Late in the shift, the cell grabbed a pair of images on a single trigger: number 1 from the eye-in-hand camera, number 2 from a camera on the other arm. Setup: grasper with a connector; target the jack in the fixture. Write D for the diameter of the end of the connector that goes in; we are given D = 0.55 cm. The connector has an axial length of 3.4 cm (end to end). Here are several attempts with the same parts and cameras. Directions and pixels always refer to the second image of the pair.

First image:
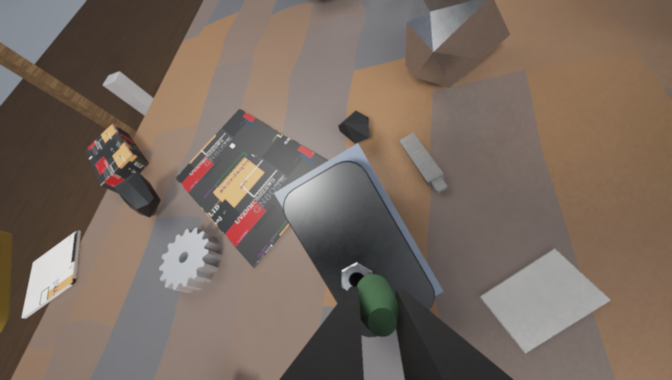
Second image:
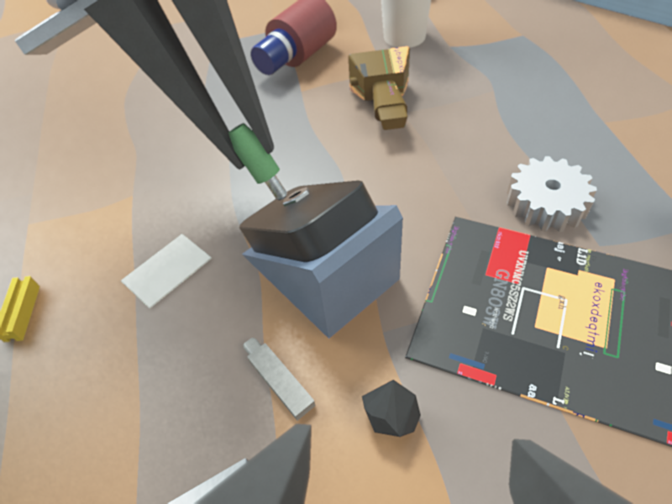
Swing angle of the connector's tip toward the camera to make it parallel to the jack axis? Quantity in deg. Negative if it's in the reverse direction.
+6

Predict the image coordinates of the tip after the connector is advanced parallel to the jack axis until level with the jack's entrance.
x=284, y=200

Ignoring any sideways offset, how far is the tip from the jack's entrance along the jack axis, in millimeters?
1.6 mm

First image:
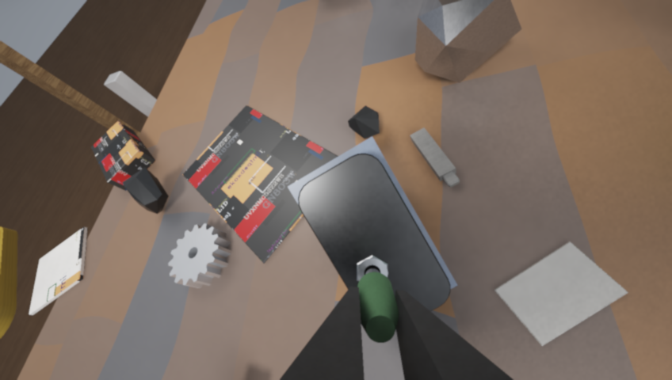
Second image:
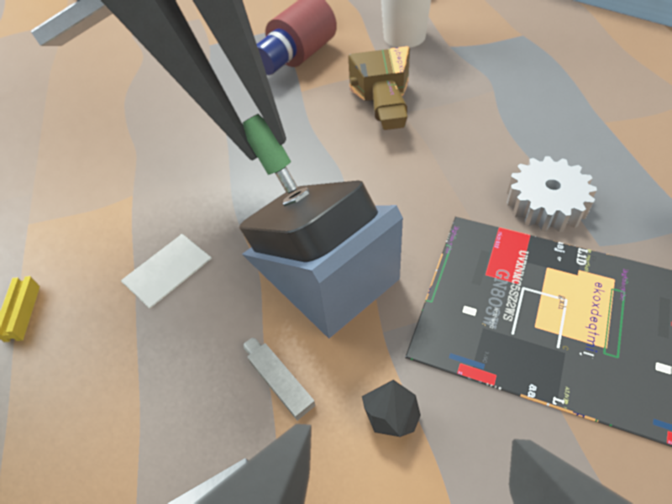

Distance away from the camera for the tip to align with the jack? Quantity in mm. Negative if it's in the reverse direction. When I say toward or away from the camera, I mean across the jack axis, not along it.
0.0

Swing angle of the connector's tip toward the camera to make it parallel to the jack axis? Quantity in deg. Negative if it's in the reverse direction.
0

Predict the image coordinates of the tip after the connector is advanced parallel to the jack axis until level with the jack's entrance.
x=295, y=195

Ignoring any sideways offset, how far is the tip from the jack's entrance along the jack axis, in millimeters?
1.9 mm
